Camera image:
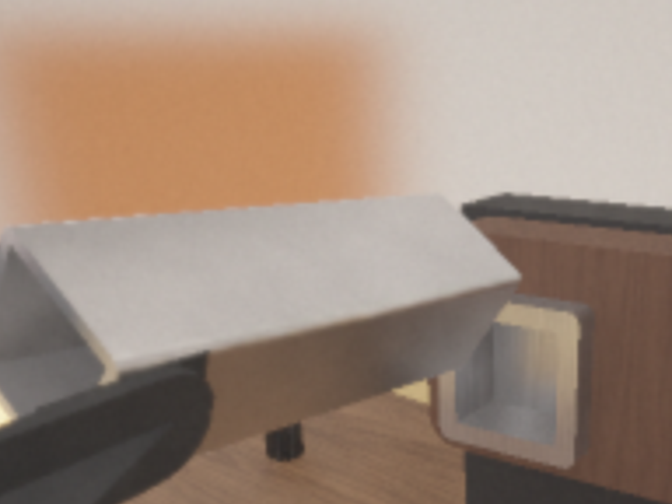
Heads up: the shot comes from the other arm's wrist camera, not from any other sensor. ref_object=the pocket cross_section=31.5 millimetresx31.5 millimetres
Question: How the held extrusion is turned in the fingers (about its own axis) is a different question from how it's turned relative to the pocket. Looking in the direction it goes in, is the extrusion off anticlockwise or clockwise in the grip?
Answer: clockwise
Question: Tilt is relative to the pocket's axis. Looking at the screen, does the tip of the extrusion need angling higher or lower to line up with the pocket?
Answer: Higher
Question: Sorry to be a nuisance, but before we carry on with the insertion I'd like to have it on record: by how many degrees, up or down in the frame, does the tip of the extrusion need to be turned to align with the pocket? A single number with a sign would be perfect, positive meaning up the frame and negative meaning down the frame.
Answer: +6°
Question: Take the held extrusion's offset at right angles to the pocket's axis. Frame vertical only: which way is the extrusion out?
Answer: Toward the top
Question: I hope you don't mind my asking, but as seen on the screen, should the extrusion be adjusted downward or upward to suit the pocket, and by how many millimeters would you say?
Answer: Downward, 27.7 mm
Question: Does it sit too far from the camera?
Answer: No.
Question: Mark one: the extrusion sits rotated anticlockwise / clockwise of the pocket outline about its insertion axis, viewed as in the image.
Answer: clockwise
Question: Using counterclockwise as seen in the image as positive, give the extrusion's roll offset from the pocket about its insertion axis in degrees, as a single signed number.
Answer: -34
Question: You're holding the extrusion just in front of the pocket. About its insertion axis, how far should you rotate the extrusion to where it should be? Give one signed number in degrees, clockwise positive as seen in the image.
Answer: -34°
